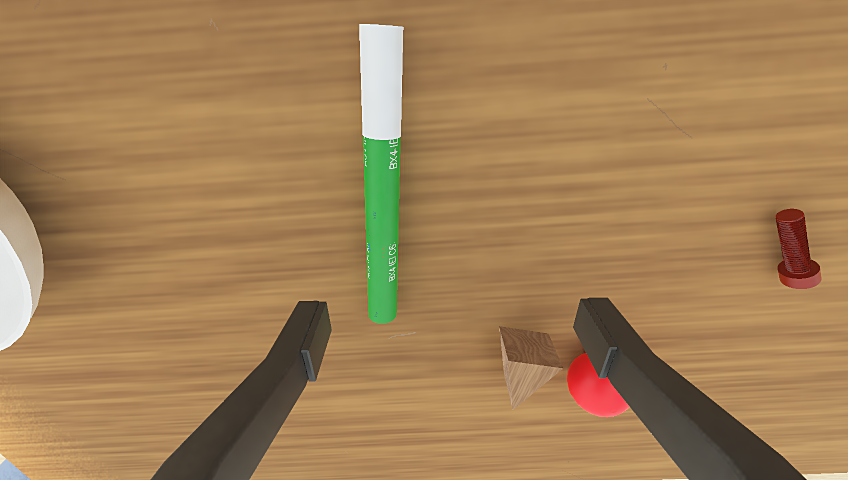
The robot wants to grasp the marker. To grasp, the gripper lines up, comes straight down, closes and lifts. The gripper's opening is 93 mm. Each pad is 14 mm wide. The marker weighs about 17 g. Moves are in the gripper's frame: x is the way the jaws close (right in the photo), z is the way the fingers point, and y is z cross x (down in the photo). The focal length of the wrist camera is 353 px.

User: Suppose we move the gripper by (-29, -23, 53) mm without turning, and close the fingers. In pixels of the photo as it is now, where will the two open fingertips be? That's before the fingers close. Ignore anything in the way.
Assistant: (287, 202) and (482, 200)

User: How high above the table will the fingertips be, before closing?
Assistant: 6 mm

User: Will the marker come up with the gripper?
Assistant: Yes.

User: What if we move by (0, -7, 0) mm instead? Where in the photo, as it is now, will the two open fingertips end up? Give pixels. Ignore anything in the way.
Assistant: (326, 301) and (579, 298)

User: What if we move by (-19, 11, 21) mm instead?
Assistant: (301, 301) and (510, 298)

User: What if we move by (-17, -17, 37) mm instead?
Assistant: (304, 230) and (514, 227)

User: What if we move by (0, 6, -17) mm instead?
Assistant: (320, 362) and (590, 359)

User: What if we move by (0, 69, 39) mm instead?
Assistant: (362, 360) and (525, 358)

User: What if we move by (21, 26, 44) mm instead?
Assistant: (396, 294) and (575, 292)

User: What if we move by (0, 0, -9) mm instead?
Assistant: (323, 332) and (585, 329)

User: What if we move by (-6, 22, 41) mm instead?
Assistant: (342, 294) and (525, 292)
